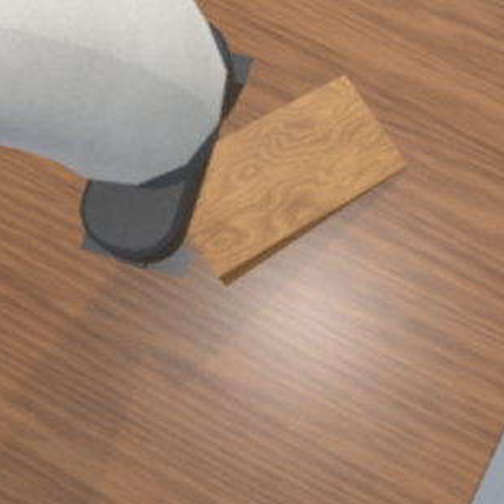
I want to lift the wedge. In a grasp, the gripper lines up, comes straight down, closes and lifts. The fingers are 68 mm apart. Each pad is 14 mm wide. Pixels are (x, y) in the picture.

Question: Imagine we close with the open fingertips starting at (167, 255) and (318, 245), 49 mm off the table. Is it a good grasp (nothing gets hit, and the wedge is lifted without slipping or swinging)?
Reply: No.
